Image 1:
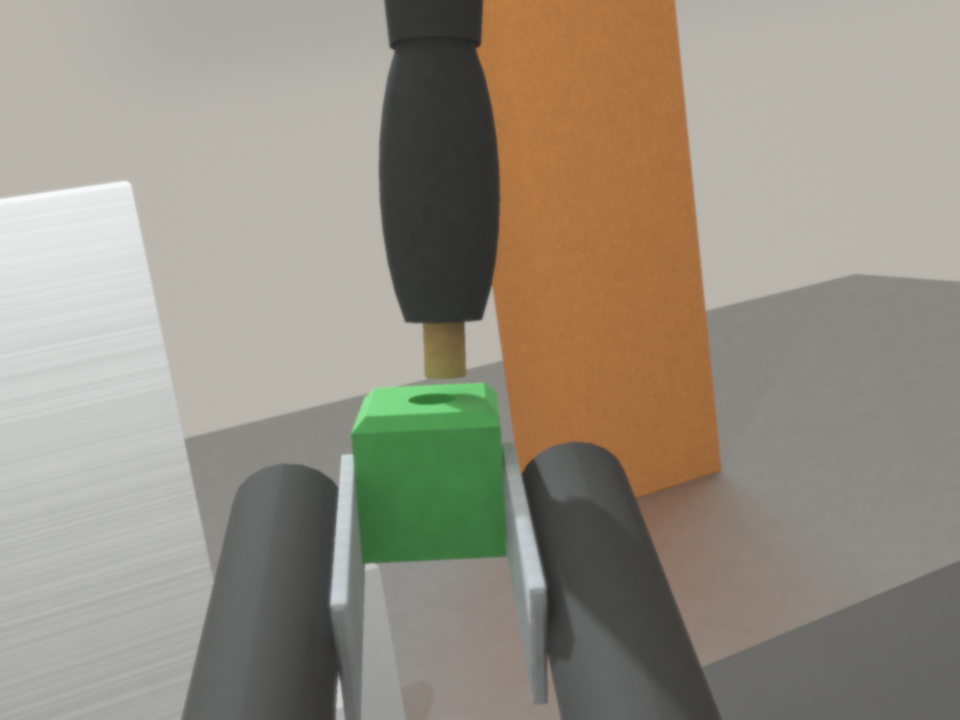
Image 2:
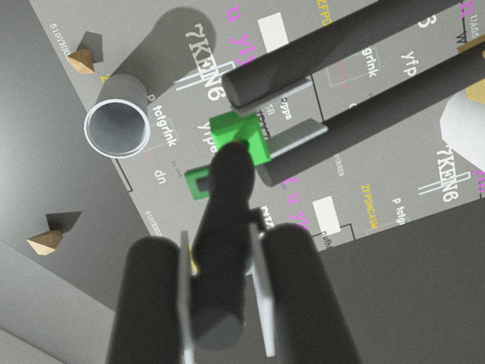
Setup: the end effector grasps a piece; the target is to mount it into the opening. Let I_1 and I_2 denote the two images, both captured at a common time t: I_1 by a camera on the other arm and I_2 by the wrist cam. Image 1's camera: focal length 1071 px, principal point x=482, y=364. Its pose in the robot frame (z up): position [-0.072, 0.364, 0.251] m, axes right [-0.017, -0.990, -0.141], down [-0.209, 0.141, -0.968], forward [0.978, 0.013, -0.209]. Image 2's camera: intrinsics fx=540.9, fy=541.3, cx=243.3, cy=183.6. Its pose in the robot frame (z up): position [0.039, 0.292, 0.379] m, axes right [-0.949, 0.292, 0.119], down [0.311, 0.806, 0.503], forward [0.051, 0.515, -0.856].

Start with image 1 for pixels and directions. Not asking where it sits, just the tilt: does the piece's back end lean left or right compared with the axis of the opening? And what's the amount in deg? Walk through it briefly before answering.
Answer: Tip at x=445, y=376
30 mm back along its center line: x=437, y=107
If it were straight, that would be at x=430, y=104
The difference has a component of 6.5 px right
At about 9.18 px/mm, that's 6.5 / 9.18 = 0.7 mm
Its back end leans asin(0.7 / 30) = 1° that way, so its tip points left
=> Right, 1 degree
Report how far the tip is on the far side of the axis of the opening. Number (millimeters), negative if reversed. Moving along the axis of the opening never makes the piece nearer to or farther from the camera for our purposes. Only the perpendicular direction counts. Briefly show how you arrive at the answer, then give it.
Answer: Image 1: tip at x=445, y=376, opening at x=432, y=399
Image 2: tip at x=234, y=146, opening at x=242, y=146
Let g be the gap along the axis, d the offset away from image 1's camera, and s the offset to the right in image 1
s ≈ 1.6 mm
In image 1 it looks 2.4 mm out along the axis: 0.97 g + 0.24 d = 2.4
In image 2 it looks -2.3 mm across the axis (right is positive): -0.99 d - 0.13 s = -2.3
Solving: g = 2.0 mm, d = 2.1 mm
=> +2.1
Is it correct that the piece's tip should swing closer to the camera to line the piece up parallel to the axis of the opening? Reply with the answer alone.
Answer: No
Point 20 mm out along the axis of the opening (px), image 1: x=421, y=218
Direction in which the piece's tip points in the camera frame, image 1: [0.03, 1.00, 0.10]
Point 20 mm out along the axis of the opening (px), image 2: x=248, y=171
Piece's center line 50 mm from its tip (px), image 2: x=226, y=226
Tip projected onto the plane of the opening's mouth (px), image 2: x=234, y=144
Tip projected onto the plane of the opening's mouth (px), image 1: x=446, y=393
